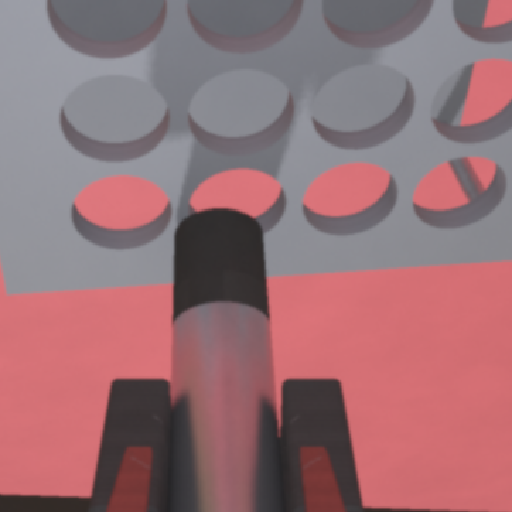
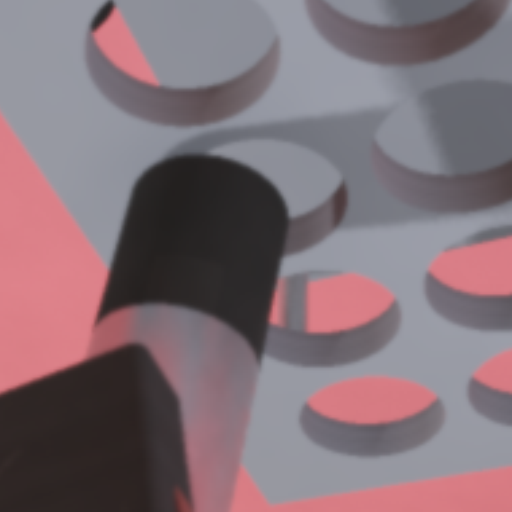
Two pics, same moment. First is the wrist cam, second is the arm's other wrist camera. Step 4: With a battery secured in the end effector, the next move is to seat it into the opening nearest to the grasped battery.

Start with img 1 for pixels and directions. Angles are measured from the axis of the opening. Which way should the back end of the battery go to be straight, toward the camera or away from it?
Toward the camera, by 6.5°.
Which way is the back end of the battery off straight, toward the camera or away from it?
Away from the camera, by 6.5°.
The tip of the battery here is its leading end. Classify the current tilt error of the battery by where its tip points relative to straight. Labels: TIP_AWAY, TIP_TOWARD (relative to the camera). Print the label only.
TIP_TOWARD
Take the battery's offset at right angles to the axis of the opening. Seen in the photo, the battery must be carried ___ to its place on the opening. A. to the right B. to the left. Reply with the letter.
A
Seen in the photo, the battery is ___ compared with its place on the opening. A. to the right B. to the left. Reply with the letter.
B
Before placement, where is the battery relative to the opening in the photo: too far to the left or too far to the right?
It's too far to the left.
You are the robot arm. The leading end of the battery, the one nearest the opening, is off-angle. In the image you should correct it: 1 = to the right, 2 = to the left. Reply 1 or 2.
2
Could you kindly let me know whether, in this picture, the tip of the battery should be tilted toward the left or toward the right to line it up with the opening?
The tip should be tilted toward the left.
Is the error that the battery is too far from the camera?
Yes
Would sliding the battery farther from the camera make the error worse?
Yes
